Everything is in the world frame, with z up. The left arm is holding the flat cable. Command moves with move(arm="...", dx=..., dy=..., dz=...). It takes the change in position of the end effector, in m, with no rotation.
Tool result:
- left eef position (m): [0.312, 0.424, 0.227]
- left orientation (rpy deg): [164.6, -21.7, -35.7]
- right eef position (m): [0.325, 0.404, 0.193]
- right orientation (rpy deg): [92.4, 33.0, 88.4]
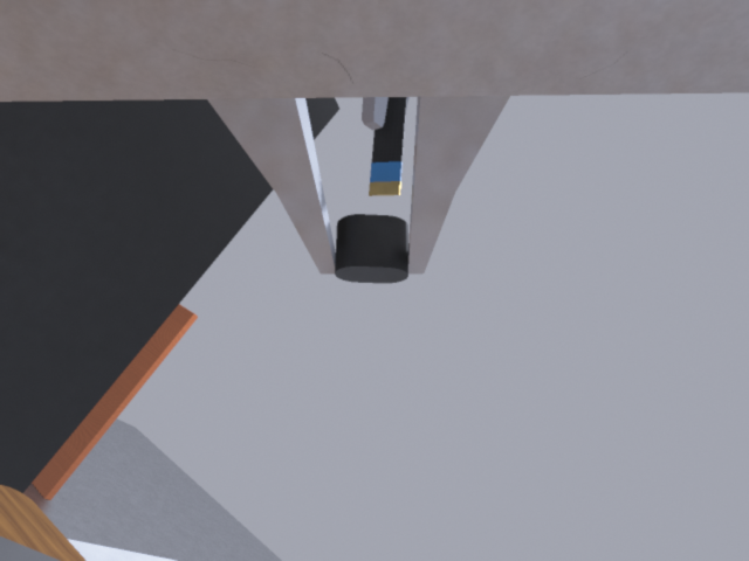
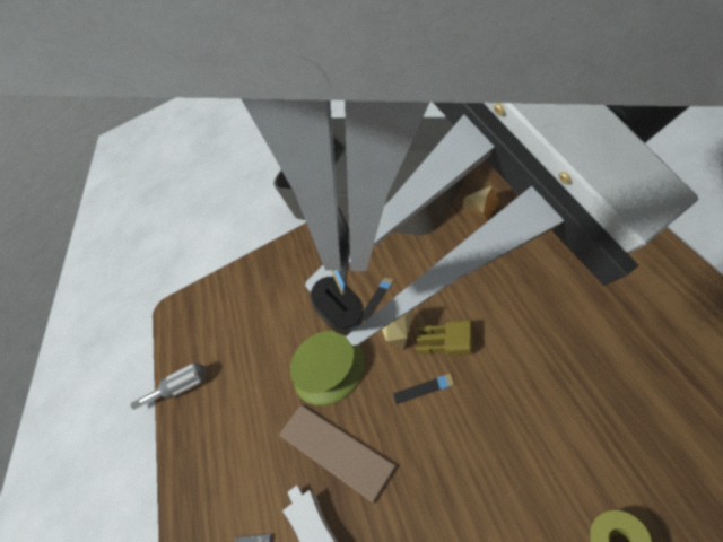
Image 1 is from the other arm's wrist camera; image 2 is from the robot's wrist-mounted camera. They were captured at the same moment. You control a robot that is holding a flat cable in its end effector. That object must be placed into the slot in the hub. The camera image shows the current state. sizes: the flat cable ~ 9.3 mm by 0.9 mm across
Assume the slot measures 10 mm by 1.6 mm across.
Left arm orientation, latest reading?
[164.6, -21.7, -35.7]
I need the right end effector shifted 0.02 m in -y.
move(arm="right", dx=0.000, dy=-0.020, dz=0.000)
